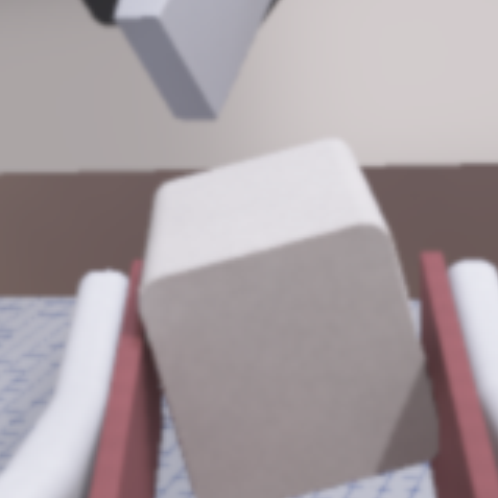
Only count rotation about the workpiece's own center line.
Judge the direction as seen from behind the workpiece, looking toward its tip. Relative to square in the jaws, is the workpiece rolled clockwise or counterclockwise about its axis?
Counterclockwise
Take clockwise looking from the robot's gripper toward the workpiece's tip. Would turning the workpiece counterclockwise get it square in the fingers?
No
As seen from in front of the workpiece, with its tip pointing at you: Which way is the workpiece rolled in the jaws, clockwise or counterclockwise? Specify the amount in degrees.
Clockwise, 13 deg
